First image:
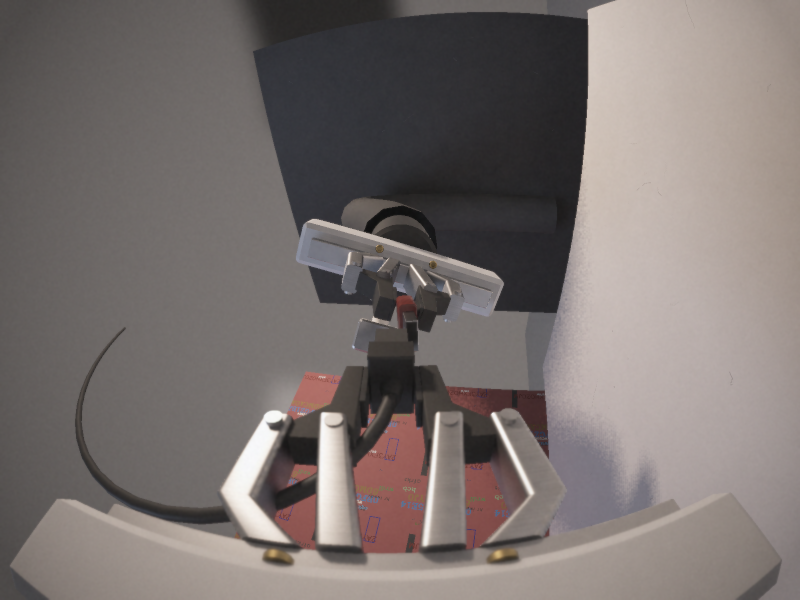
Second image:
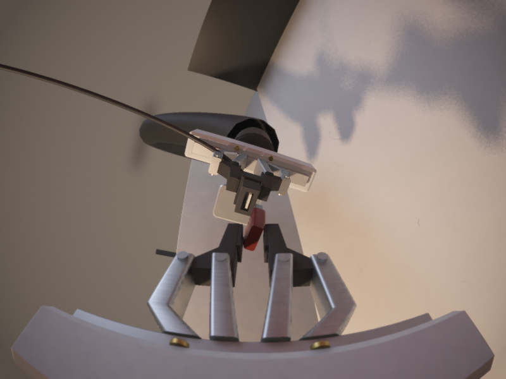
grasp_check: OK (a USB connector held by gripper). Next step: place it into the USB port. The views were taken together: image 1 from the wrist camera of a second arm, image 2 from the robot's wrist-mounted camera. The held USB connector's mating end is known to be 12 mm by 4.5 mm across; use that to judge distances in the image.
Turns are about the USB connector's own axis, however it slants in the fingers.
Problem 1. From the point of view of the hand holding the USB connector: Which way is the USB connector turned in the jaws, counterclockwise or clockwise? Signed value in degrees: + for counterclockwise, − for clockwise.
-20

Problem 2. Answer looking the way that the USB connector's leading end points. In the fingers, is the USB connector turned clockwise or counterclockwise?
Clockwise

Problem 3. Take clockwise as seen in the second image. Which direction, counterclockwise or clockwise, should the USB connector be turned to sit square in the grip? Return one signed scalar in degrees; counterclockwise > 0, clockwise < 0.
20

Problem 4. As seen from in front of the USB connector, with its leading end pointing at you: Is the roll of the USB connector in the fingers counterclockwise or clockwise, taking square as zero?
Counterclockwise
